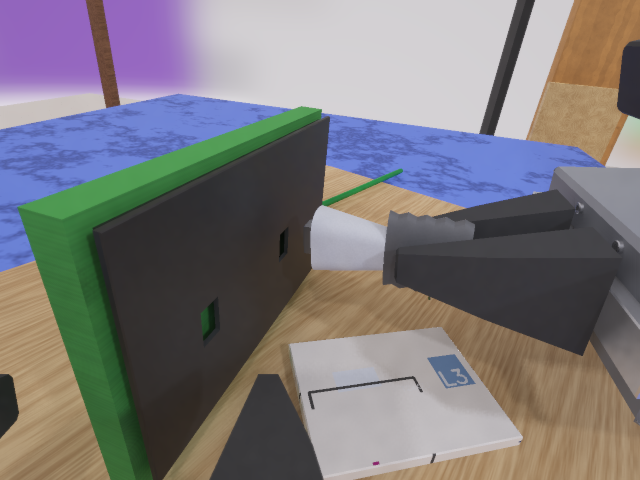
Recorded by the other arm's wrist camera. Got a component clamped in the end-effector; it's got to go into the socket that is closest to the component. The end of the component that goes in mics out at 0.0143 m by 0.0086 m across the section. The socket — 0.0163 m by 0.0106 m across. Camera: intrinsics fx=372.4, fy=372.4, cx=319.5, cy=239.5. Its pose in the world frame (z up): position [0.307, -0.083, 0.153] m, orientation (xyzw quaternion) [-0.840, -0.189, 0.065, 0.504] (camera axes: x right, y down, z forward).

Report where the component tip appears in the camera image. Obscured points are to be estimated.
x=306, y=236
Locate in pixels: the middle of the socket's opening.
x=283, y=244
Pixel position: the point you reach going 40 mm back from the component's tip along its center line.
x=387, y=249
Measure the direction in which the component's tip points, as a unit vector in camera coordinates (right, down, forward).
[-0.94, -0.16, 0.31]
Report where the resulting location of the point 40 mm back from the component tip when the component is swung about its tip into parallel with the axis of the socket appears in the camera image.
x=387, y=255
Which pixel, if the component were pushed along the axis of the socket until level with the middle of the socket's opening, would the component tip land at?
x=284, y=230
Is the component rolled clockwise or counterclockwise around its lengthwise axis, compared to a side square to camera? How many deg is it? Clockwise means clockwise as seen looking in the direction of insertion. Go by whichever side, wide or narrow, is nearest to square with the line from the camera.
Counterclockwise, 28 degrees
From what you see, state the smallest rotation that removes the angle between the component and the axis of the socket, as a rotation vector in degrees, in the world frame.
[0, 5, 1]
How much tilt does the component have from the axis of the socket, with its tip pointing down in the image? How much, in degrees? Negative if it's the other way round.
4
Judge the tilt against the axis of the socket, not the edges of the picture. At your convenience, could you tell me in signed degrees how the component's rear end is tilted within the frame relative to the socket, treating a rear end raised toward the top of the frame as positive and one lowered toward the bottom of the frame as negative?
+4°
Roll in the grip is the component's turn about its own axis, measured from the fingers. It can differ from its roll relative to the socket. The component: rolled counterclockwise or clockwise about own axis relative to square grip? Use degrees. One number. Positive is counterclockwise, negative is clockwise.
-2
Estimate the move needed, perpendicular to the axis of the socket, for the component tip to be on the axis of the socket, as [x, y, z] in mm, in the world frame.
[0.0, 0.1, -7.9]
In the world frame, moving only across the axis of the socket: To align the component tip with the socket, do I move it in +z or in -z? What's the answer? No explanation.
-z
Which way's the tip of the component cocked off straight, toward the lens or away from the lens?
Away
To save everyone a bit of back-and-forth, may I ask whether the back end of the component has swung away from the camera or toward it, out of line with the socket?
Toward
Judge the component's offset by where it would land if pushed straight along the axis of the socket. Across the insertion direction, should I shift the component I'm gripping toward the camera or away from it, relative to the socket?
I should shift it away from the camera.
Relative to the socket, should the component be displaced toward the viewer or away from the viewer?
Away from the viewer
